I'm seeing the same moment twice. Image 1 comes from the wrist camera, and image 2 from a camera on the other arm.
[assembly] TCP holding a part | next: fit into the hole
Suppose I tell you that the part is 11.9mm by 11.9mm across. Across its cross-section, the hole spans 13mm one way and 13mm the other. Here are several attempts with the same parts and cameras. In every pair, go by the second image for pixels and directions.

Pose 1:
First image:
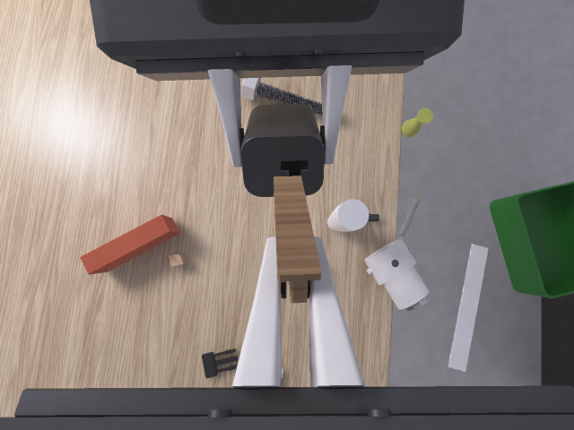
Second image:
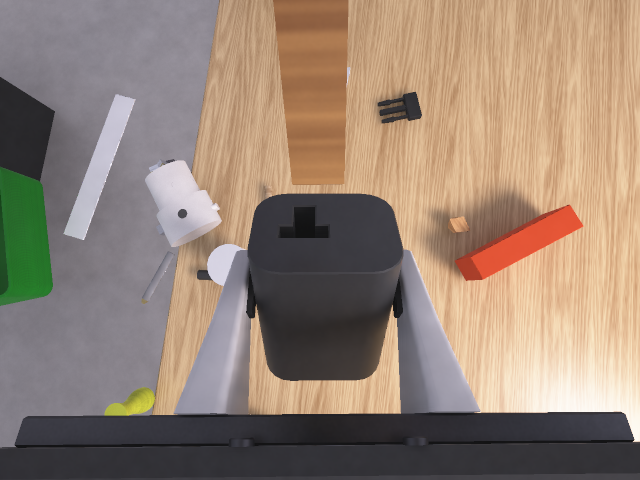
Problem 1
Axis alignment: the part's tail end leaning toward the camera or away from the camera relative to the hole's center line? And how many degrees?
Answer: Toward, 2.7 degrees
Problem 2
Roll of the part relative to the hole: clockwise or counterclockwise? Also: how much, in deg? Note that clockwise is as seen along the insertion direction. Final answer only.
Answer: Clockwise, 1.3 degrees
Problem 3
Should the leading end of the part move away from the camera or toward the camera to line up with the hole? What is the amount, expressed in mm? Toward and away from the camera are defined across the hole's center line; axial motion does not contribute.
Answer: Away, 1 mm
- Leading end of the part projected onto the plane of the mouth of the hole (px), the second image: (318, 223)

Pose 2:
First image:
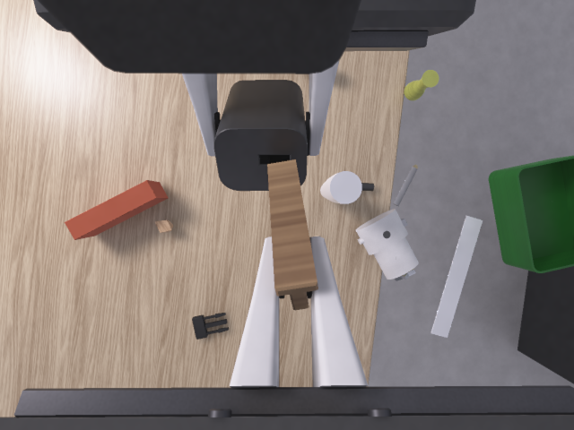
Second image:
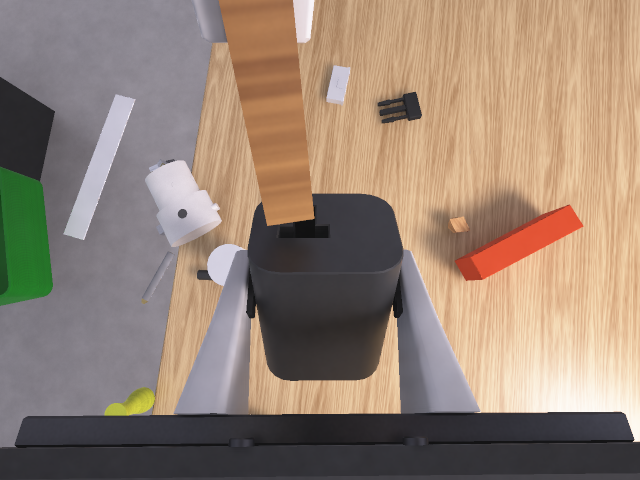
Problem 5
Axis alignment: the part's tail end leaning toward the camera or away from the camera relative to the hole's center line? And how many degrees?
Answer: Toward, 0.1 degrees
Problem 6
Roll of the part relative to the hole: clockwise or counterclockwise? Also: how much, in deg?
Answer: Counterclockwise, 8.4 degrees
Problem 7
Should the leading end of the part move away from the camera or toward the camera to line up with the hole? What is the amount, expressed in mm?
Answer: 0 mm
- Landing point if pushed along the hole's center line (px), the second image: (289, 222)

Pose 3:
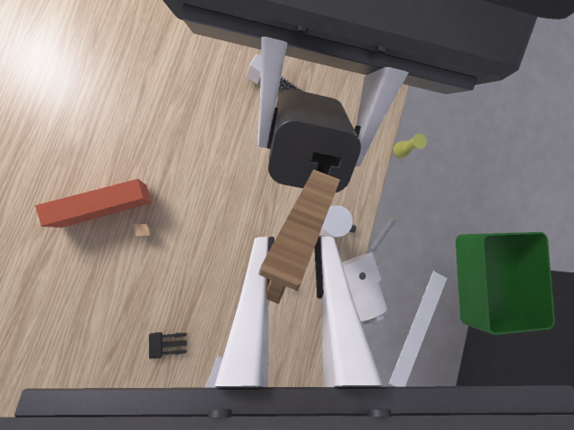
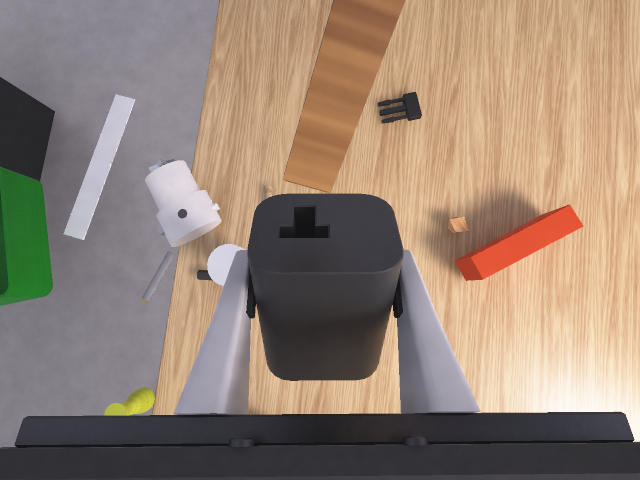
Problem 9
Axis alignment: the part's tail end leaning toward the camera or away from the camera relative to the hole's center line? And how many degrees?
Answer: Away, 3.0 degrees
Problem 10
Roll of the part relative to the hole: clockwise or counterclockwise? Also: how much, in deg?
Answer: Clockwise, 2.2 degrees
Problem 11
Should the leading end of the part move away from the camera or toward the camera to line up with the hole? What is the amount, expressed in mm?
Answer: Toward, 2 mm
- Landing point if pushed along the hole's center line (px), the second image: (308, 215)

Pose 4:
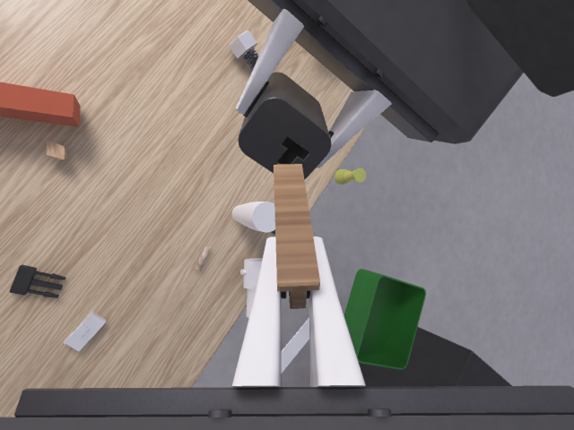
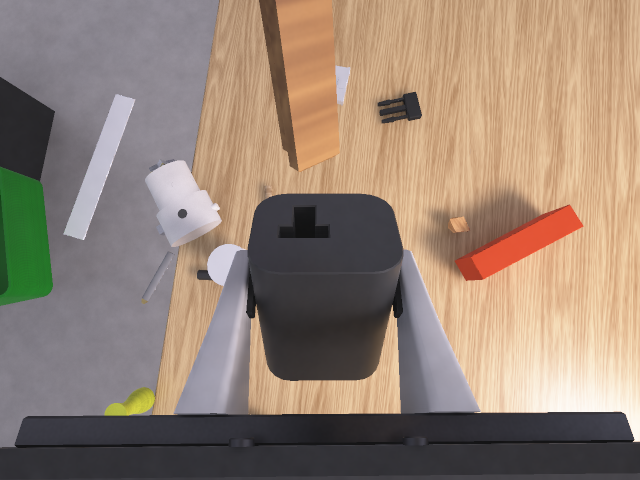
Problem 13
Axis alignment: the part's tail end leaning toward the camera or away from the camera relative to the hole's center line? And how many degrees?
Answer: Away, 2.8 degrees
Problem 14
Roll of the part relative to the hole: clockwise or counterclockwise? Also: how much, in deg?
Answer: Counterclockwise, 37.3 degrees
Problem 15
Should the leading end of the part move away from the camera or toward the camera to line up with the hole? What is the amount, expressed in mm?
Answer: Toward, 1 mm
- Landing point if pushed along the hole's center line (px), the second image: (306, 217)

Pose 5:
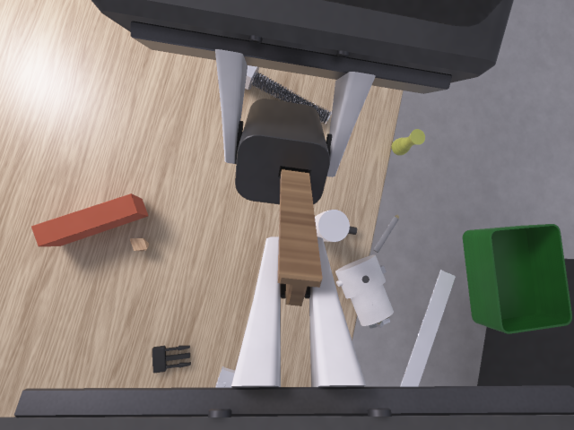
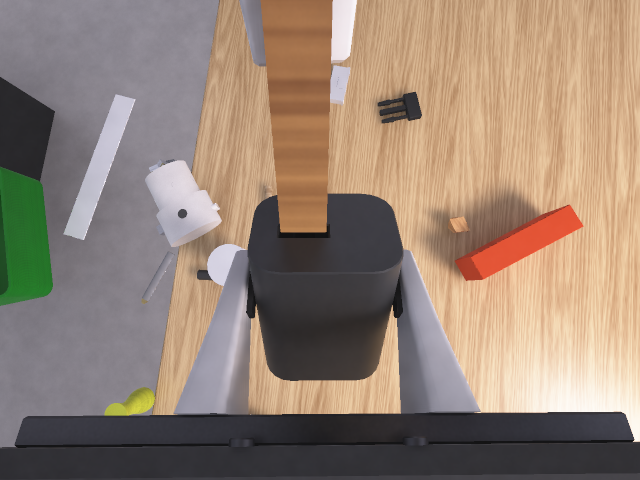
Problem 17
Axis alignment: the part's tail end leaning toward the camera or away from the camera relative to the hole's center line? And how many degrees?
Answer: 0.0 degrees
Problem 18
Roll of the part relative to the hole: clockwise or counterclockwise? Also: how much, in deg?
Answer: 0.0 degrees
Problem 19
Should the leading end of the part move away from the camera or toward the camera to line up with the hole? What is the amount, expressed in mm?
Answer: 0 mm
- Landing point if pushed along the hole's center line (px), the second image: (304, 219)

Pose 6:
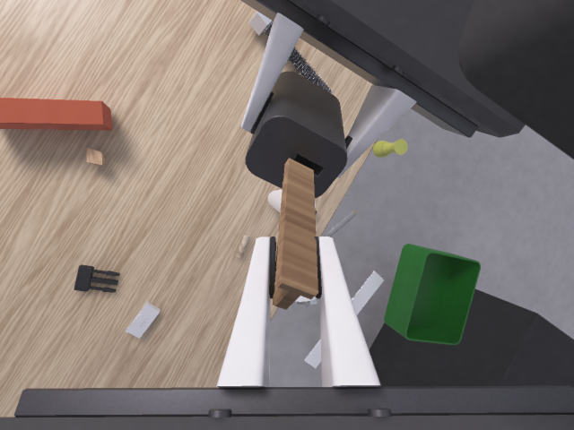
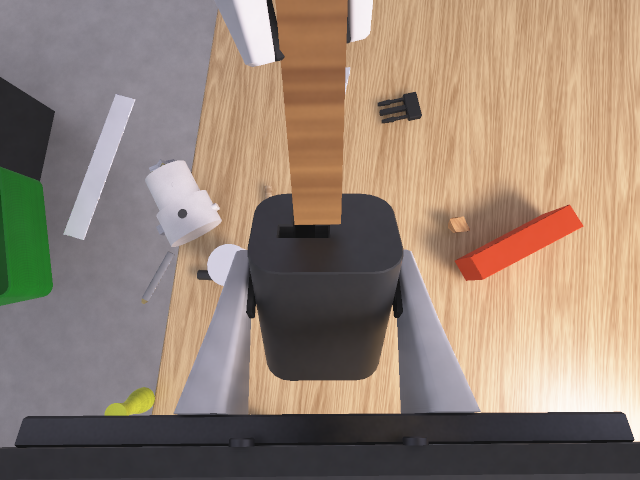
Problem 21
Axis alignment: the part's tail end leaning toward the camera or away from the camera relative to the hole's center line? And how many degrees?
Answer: Toward, 0.8 degrees
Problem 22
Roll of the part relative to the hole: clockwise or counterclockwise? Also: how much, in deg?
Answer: Clockwise, 0.3 degrees
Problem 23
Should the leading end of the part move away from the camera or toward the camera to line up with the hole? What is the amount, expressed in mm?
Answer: Toward, 1 mm
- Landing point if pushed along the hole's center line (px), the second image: (317, 218)
